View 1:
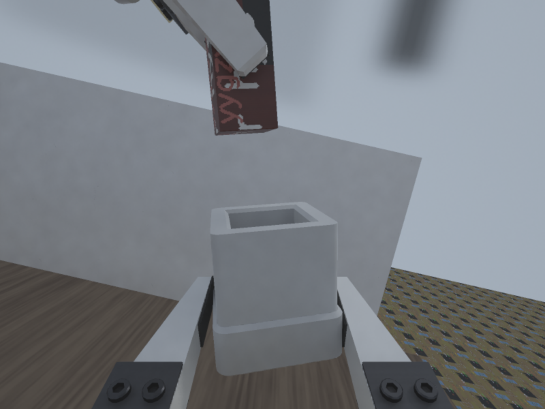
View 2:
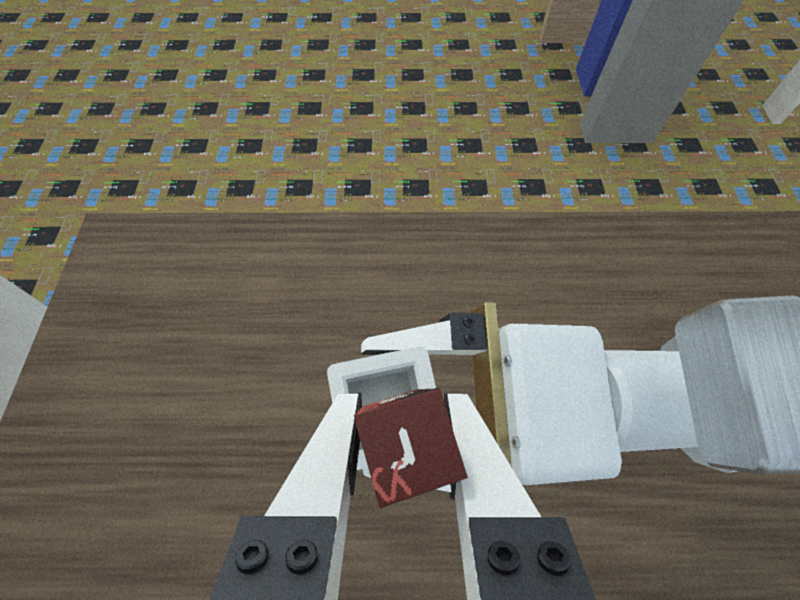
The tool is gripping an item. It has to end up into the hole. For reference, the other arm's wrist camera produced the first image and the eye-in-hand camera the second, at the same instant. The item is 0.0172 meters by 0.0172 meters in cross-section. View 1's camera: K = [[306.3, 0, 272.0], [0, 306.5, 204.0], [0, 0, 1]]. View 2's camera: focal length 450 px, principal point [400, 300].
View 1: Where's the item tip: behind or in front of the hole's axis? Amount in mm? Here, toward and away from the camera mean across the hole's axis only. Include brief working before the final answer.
Tip at [244, 132], hole at [266, 215]
Gap along the axis ≈ 27.4 mm
Pushed straight in, it lands at [249, 216]
Its miss has a component of 0.8 px toward the viewer
Scale that way ≈ 0.68 px/mm
Offset = 0.8 / 0.68 = 1.2 mm
Final answer: 1.2 mm in front
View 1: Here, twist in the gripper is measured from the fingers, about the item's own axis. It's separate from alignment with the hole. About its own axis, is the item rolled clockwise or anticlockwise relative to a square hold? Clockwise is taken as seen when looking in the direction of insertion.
anticlockwise
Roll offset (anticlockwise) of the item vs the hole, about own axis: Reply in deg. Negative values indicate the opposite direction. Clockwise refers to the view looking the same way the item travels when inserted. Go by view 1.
+5
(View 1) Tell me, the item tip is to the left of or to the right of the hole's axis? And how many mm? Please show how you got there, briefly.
Tip at [244, 132], hole at [266, 215]
Gap along the axis ≈ 27.4 mm
Pushed straight in, it lands at [249, 216]
Its miss has a component of 17.5 px to the left
Scale that way ≈ 2.98 px/mm
Offset = 17.5 / 2.98 = 5.9 mm
Final answer: 5.9 mm left
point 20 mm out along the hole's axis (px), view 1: [264, 155]
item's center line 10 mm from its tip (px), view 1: [241, 99]
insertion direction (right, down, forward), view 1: [0.04, 0.98, 0.19]
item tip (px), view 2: [397, 426]
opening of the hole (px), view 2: [387, 406]
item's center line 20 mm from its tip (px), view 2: [401, 432]
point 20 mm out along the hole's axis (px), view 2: [390, 406]
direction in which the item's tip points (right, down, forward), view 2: [-0.06, 0.20, 0.98]
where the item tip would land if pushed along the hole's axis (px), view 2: [391, 423]
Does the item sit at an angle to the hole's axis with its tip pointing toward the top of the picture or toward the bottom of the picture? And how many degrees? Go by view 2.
2° up
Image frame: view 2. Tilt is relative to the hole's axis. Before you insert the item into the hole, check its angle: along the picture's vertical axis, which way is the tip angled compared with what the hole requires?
Up
